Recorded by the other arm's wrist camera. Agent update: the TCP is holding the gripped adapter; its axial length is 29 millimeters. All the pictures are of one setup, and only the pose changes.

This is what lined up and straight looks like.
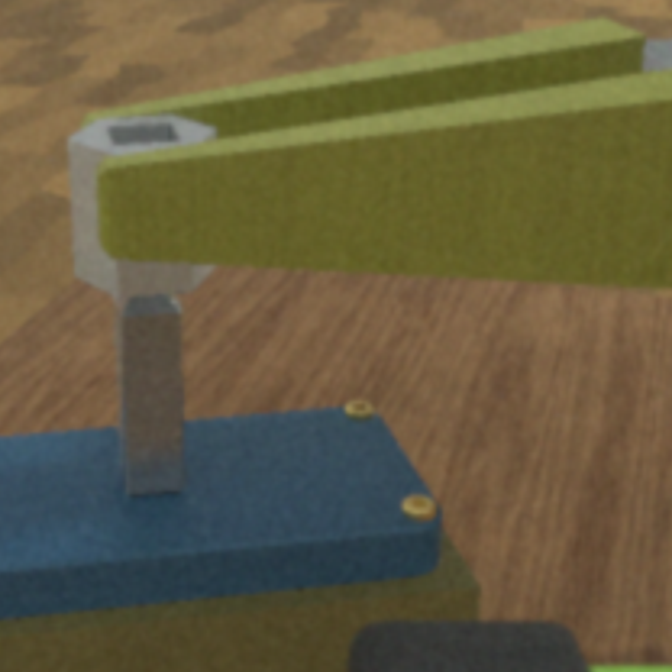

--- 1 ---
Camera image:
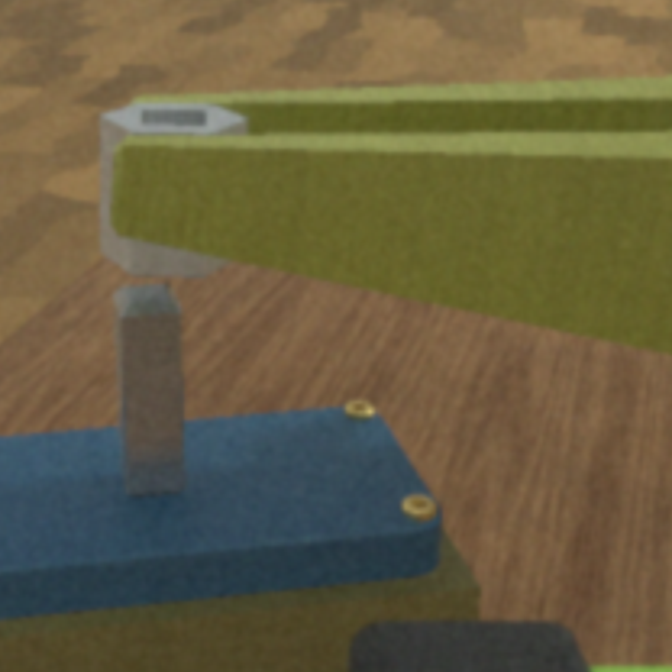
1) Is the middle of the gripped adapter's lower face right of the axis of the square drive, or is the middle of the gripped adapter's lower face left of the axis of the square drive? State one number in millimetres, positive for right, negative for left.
5.1
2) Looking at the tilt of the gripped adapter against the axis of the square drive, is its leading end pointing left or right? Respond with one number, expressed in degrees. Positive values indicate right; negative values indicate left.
-2
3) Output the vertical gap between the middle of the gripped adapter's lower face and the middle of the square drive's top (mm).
6.5 mm

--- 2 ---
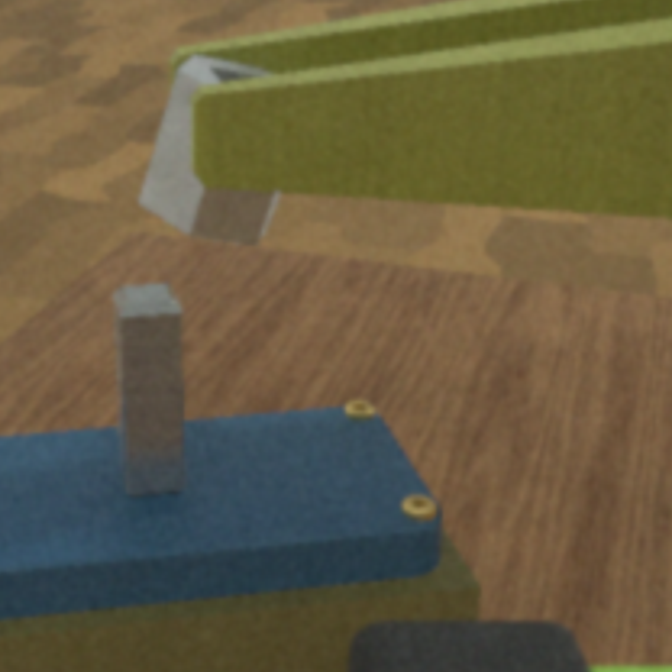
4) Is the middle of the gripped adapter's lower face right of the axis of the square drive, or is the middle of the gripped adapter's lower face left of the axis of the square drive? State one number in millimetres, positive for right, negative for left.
12.2
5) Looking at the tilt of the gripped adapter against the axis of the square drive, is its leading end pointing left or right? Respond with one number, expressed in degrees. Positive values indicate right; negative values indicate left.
-17
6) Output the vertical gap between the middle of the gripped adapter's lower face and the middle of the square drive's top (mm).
14.3 mm

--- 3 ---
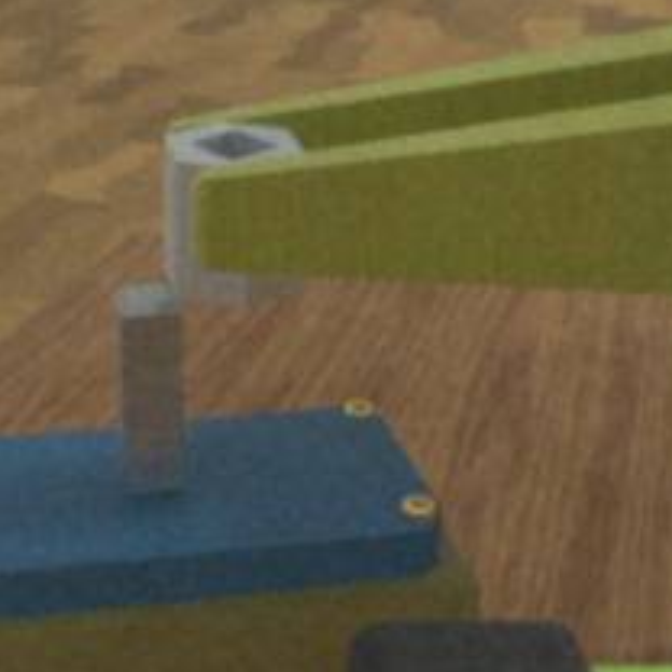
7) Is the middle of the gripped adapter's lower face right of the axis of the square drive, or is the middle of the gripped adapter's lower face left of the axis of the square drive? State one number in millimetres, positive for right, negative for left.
17.0
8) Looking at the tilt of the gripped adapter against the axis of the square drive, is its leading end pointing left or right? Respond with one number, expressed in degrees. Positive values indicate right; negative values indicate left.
-2
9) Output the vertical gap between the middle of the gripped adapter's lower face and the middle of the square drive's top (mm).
1.6 mm

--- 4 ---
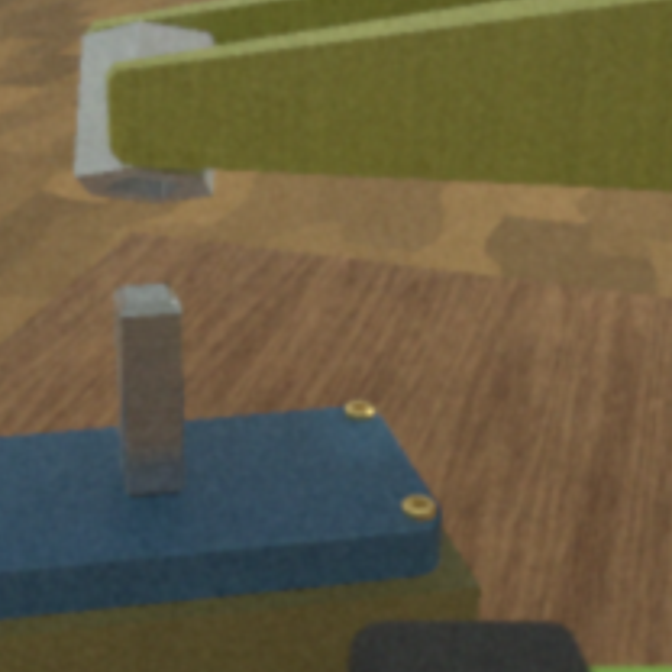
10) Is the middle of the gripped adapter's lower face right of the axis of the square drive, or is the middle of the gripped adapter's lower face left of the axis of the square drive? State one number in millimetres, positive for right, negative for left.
0.2
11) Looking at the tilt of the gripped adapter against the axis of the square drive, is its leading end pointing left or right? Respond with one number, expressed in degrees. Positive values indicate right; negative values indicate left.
-4
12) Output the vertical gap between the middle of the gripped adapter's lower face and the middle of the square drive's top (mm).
23.3 mm

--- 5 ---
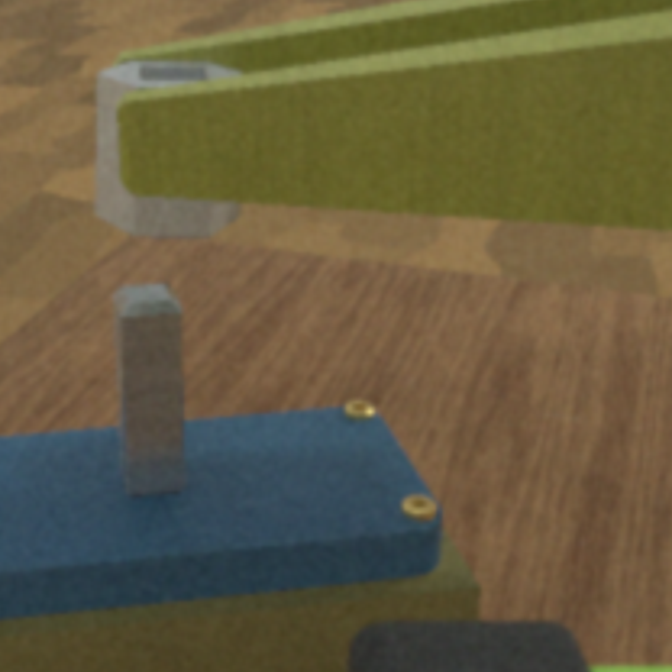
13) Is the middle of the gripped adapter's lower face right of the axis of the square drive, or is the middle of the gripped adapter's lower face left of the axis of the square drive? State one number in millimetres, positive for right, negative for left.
4.6
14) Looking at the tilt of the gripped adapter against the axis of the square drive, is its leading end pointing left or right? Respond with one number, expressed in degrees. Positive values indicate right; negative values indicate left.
-3
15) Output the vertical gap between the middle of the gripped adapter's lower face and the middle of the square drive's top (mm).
16.1 mm
